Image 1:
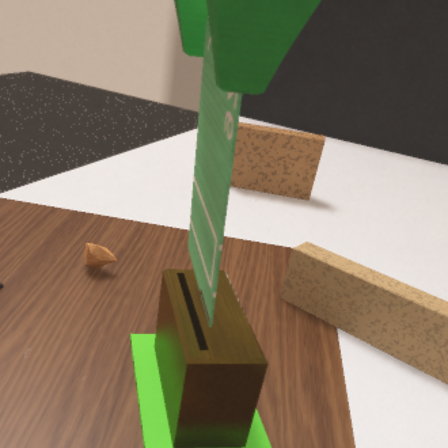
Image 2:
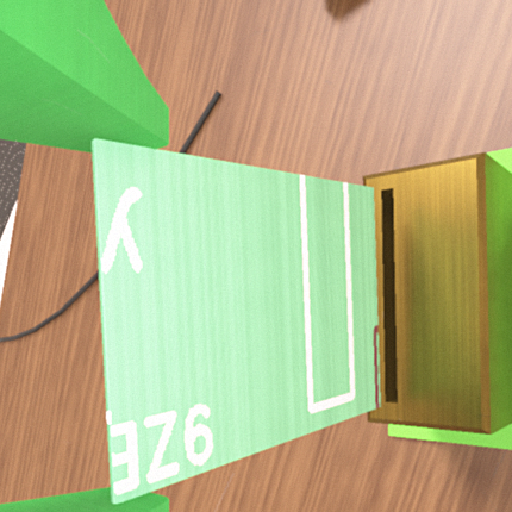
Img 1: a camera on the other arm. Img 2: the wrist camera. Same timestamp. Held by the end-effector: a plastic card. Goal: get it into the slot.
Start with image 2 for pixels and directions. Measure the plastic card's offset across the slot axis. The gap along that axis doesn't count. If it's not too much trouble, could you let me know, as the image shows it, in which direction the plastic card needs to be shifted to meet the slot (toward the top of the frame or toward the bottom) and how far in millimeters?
Toward the top of the frame, 1 mm

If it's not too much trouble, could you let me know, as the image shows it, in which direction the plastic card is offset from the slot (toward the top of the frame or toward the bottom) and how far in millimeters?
Toward the bottom of the frame, 1 mm

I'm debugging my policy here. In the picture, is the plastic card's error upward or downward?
Downward

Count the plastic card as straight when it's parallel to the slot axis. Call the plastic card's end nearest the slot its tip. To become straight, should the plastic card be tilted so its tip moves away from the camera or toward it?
It should be tilted so its tip moves away from the camera.

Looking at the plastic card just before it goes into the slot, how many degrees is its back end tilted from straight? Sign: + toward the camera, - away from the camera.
-3°

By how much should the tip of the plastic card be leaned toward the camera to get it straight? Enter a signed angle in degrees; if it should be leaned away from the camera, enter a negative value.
-3°

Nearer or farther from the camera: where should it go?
farther

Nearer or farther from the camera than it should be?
nearer

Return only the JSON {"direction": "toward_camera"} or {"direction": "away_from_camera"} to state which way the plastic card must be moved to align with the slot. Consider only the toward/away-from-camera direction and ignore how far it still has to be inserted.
{"direction": "away_from_camera"}

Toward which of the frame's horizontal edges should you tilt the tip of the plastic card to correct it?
Toward the bottom edge
